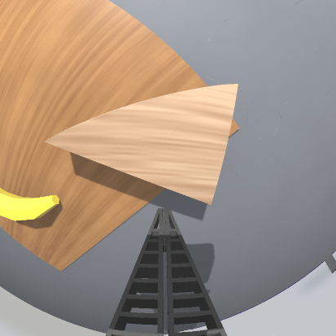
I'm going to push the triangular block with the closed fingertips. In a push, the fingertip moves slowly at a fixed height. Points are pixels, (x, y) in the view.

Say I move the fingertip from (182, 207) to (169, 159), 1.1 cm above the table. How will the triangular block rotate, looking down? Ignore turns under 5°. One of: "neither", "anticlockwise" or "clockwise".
anticlockwise
